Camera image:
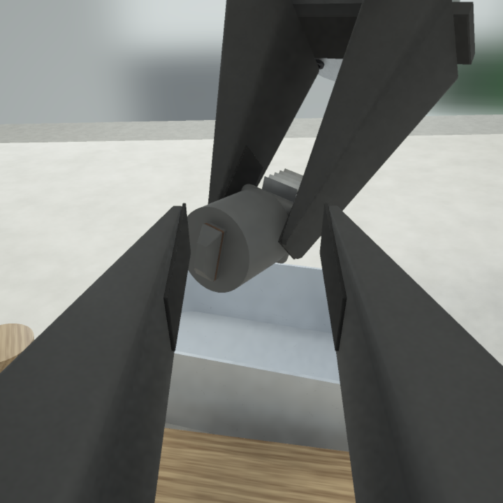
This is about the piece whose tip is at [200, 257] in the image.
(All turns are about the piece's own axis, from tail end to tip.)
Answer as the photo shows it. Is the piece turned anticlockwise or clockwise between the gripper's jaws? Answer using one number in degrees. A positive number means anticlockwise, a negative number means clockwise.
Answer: -11.1
